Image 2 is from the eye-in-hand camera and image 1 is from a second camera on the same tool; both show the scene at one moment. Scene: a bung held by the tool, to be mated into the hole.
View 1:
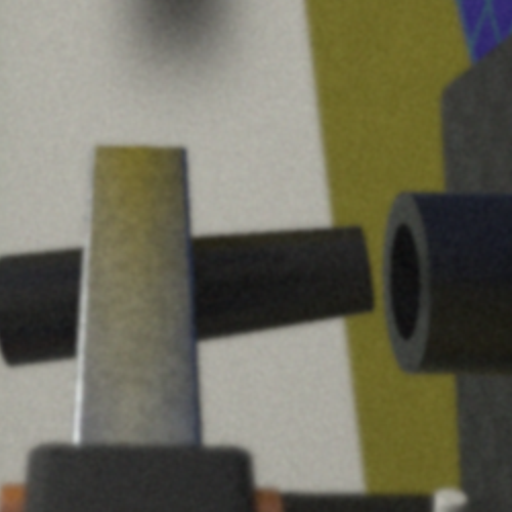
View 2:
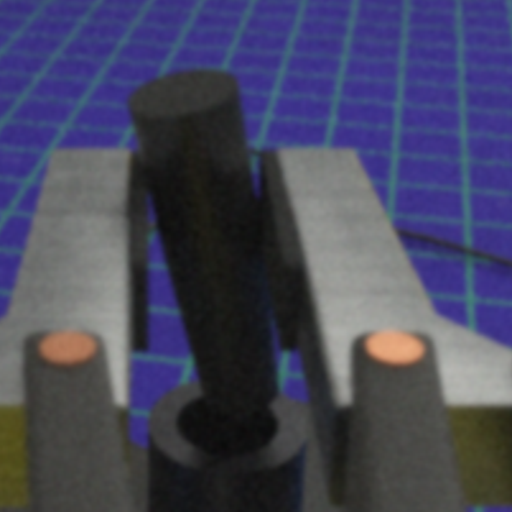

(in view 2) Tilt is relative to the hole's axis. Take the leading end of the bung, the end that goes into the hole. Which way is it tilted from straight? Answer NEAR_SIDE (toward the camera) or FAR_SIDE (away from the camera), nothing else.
FAR_SIDE

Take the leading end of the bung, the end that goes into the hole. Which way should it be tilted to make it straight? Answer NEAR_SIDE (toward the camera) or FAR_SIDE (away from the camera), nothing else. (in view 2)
NEAR_SIDE

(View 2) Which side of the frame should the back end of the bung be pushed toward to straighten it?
Right

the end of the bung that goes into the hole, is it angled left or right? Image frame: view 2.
right

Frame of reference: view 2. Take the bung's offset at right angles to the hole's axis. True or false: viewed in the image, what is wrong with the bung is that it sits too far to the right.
True
